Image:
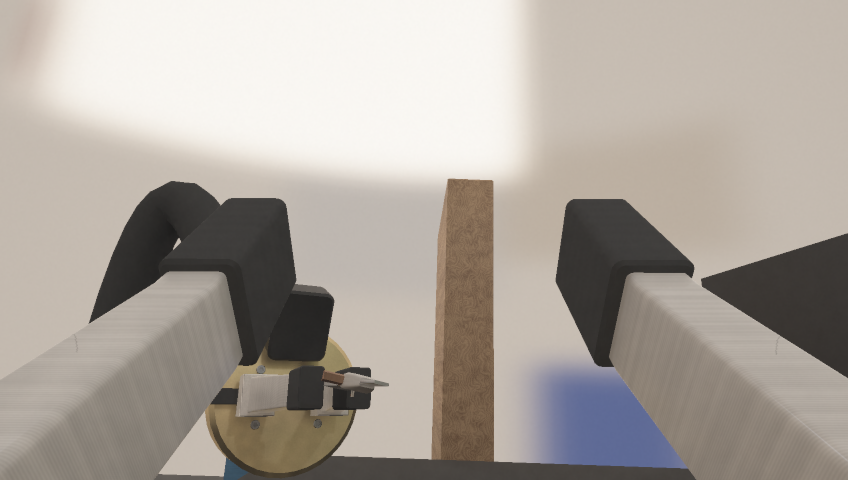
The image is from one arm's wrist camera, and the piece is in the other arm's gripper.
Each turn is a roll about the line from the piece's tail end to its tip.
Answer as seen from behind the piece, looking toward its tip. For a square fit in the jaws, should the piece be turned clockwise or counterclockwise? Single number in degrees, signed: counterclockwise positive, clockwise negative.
-11.0

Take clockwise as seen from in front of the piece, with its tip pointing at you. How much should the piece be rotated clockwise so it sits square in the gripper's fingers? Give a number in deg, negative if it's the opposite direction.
-11.0

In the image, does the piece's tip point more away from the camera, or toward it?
Toward
